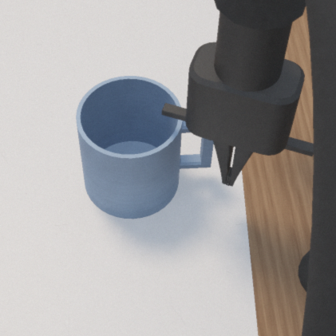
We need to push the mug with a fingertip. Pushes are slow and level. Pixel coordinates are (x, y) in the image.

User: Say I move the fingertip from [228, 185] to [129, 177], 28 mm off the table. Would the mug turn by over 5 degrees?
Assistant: Yes

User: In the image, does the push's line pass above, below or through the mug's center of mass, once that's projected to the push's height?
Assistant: Below it

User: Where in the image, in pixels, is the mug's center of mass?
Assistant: [137, 153]

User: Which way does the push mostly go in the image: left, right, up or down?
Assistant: left
